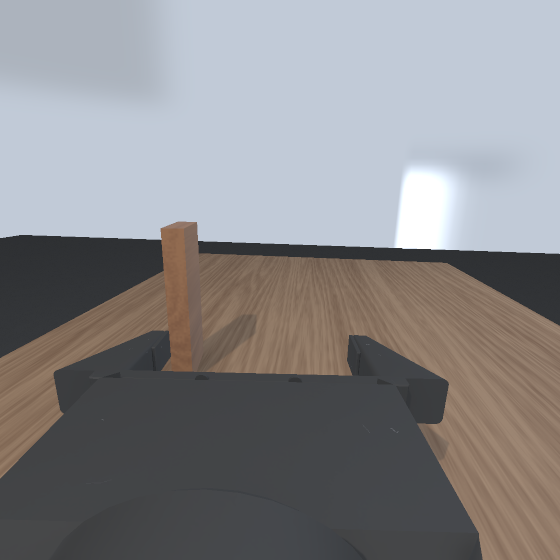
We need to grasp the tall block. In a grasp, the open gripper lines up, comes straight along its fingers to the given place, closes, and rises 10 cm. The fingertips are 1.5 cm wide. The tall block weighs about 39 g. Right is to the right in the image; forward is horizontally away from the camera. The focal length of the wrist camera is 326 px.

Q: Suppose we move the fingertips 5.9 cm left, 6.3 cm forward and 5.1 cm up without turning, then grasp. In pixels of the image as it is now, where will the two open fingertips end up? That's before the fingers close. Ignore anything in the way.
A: (105, 228) and (244, 231)

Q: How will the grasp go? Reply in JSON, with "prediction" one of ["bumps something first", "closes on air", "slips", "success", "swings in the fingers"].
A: {"prediction": "success"}

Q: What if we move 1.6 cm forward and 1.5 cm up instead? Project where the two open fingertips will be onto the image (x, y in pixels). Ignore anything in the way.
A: (177, 306) and (343, 310)

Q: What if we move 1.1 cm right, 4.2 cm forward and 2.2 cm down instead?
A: (209, 345) and (348, 349)

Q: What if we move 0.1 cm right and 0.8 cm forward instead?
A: (176, 336) and (346, 340)

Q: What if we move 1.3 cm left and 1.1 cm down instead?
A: (146, 361) and (320, 365)

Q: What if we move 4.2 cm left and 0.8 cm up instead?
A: (87, 327) and (267, 331)

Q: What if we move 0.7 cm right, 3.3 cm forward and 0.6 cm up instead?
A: (198, 309) and (349, 313)

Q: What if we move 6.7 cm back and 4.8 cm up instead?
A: (80, 298) and (409, 306)
